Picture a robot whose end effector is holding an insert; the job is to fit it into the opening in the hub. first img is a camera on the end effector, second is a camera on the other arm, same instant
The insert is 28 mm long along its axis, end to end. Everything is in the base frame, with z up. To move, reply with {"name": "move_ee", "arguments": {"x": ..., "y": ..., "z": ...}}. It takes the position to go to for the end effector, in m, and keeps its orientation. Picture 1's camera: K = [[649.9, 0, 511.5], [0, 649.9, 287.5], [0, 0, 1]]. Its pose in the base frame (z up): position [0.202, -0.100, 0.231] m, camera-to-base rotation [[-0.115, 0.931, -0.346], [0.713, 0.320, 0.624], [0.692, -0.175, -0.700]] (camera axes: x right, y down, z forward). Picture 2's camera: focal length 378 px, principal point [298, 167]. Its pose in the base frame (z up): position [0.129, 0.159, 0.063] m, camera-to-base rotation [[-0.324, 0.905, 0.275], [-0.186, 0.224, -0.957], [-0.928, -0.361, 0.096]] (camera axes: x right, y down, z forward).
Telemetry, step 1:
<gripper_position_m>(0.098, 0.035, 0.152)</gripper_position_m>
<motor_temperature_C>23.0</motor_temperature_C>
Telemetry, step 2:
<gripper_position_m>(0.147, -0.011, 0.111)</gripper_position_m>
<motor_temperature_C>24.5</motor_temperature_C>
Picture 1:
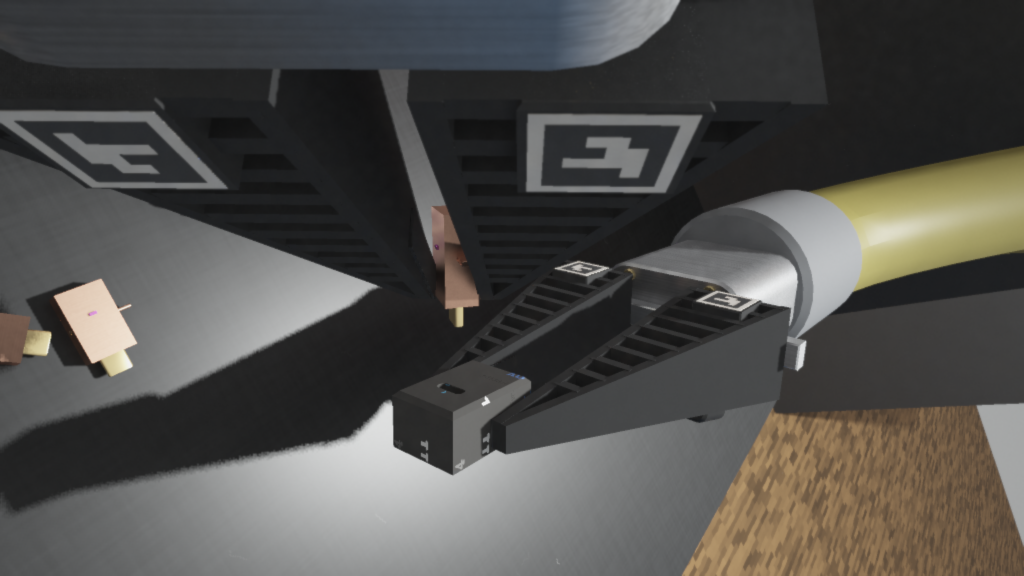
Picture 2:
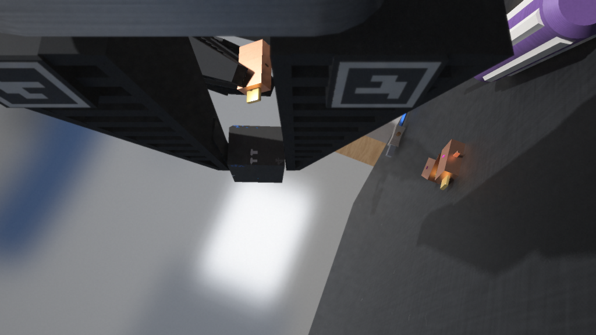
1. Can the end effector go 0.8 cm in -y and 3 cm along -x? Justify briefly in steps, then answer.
Now at (0.147, -0.011, 0.111)
Move by (-0.030, -0.008, 0.000)
x: 0.147 - 0.030 = 0.117
y: -0.011 - 0.008 = -0.019
z: 0.111 + 0.000 = 0.111
Final answer: {"name": "move_ee", "arguments": {"x": 0.117, "y": -0.019, "z": 0.111}}
